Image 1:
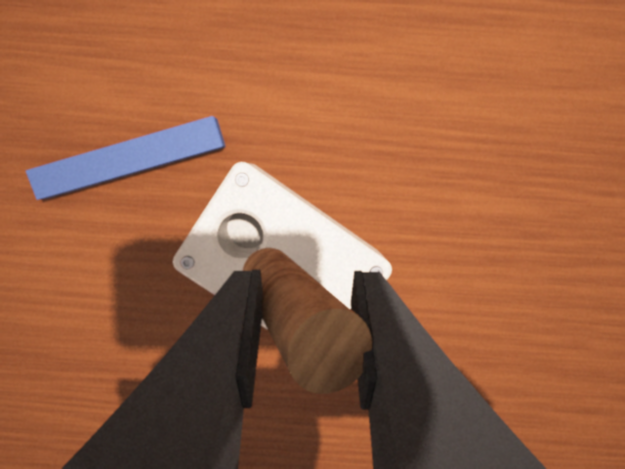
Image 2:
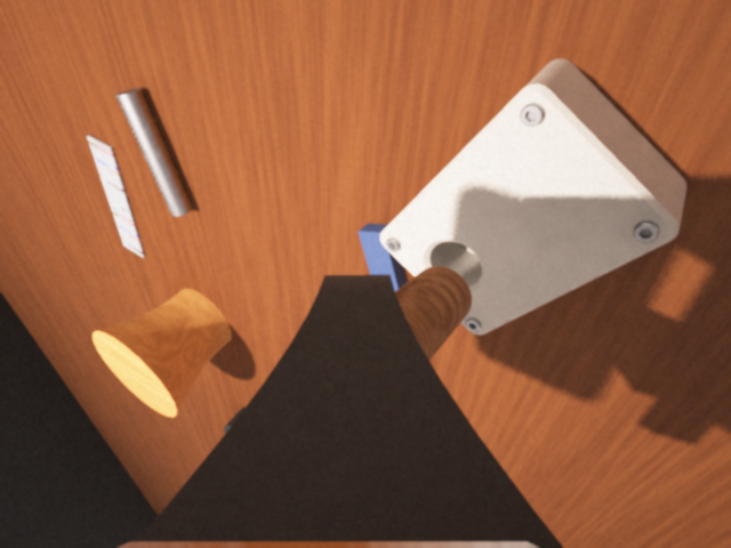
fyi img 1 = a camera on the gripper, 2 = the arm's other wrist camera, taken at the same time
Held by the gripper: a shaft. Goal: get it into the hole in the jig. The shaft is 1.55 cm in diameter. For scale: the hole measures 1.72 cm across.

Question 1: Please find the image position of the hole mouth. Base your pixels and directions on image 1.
[239, 236]
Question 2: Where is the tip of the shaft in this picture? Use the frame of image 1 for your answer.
[267, 272]
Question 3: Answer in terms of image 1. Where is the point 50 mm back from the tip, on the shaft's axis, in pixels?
[322, 340]
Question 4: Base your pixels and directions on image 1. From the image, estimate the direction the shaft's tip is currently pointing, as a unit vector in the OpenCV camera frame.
[-0.29, -0.16, 0.94]
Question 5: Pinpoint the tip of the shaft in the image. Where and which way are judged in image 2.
[441, 296]
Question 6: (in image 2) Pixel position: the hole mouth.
[453, 268]
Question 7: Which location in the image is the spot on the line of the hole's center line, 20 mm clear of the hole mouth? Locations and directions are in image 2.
[424, 307]
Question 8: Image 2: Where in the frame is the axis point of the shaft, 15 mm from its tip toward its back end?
[416, 319]
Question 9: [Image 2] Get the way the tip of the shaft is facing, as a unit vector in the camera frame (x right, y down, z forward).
[0.51, -0.32, 0.80]
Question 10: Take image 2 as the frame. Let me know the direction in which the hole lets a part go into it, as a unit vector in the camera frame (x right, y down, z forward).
[0.53, -0.57, 0.63]
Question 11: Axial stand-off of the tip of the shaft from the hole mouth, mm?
27 mm
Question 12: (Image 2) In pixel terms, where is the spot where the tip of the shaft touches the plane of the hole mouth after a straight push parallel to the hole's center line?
[480, 240]
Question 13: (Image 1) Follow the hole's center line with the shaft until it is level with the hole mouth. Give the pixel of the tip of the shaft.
[275, 254]
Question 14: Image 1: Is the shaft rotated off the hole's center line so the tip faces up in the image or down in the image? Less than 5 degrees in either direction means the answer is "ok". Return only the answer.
ok
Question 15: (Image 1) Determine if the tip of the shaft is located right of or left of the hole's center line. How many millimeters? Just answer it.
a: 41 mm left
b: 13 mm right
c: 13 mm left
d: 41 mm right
b
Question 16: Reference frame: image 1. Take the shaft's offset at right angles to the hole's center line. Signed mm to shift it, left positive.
13 mm
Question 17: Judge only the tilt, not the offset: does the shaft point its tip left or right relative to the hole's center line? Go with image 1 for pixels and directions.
left
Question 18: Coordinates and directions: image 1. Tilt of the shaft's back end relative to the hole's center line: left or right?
right
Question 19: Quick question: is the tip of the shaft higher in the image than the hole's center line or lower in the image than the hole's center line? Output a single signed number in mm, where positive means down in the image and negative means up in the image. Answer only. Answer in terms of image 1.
7
